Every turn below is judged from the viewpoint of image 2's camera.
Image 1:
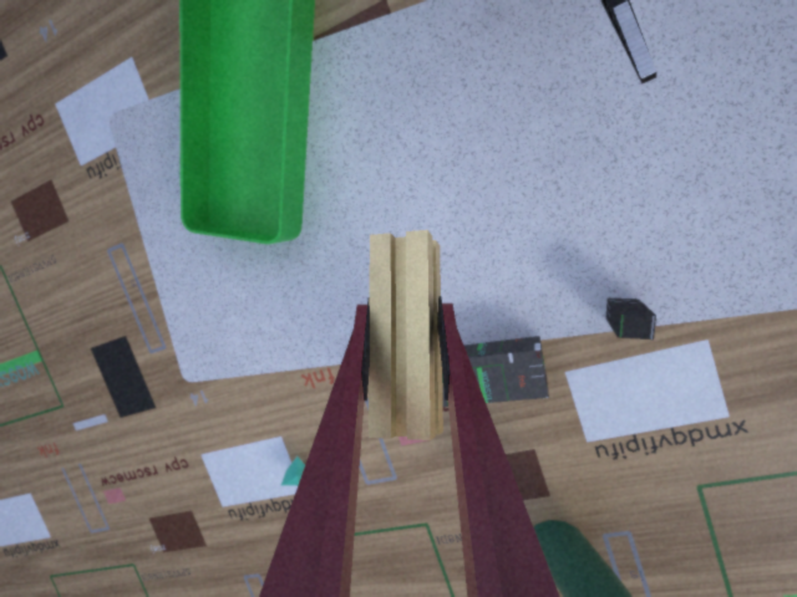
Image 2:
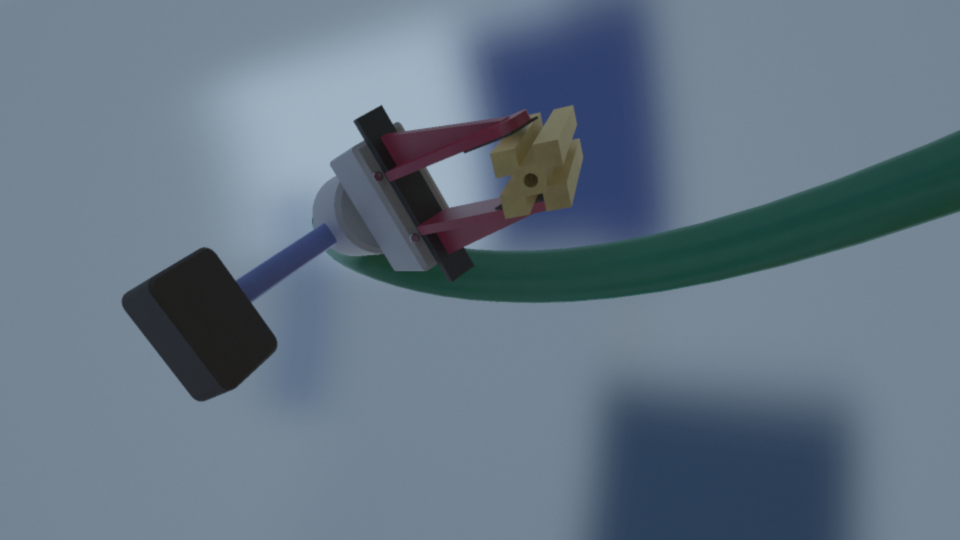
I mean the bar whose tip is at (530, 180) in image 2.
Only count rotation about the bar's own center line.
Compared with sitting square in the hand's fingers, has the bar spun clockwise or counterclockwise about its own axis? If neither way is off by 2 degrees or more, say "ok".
clockwise
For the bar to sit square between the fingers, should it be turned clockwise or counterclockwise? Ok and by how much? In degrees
16 degrees counterclockwise
